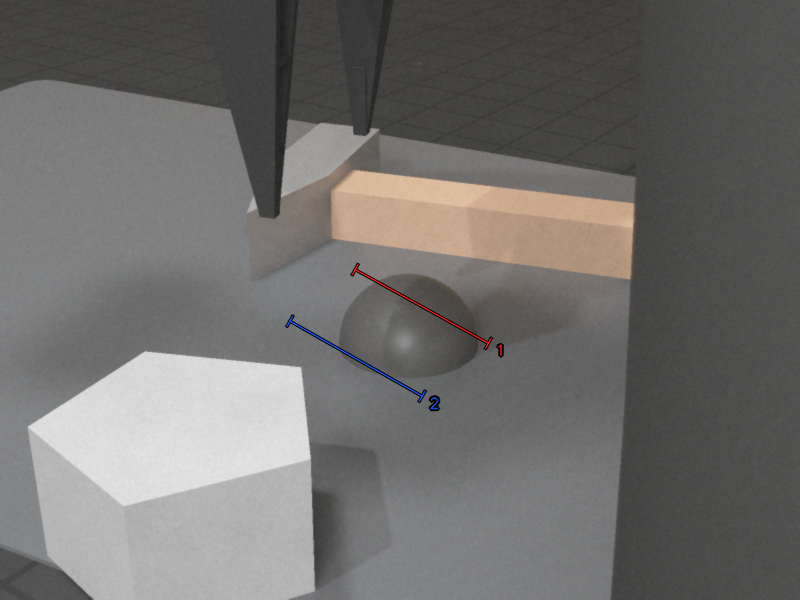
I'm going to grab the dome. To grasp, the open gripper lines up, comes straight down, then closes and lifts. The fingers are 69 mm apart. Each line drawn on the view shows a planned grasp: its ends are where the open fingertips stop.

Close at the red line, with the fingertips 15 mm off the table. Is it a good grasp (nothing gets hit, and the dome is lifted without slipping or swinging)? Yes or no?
No
